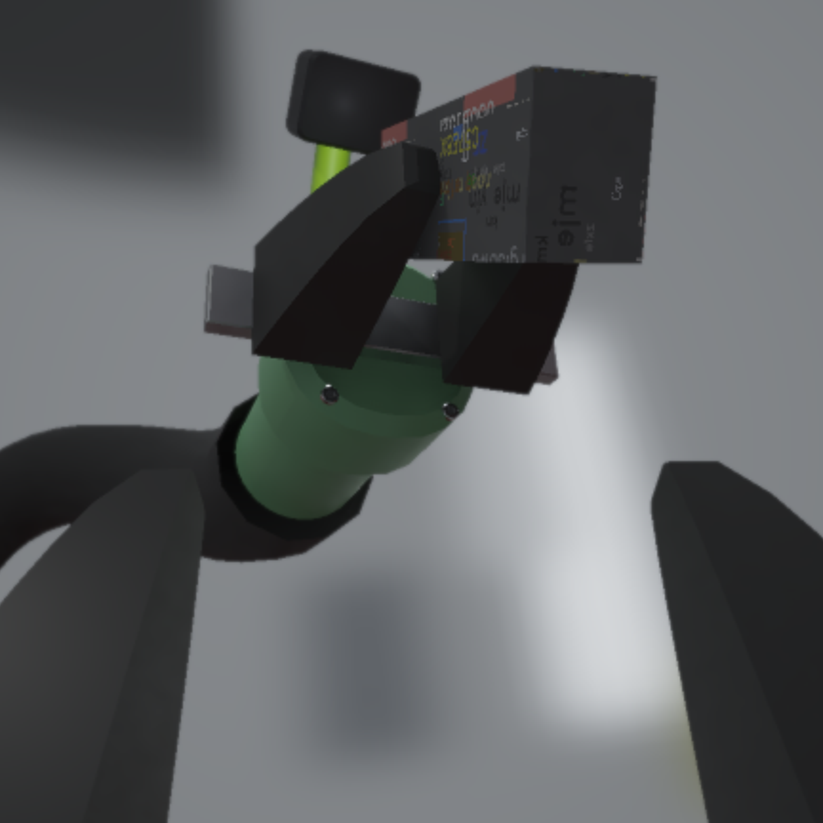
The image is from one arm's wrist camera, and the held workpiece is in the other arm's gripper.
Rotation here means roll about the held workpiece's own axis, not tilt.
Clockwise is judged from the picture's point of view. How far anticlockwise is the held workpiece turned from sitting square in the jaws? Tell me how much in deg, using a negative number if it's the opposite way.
10
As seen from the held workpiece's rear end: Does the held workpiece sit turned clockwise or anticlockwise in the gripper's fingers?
Clockwise
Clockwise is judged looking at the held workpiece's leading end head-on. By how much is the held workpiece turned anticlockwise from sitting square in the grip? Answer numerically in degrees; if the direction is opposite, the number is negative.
10
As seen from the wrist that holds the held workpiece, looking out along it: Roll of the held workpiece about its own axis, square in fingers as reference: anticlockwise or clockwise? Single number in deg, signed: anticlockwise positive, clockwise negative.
-10
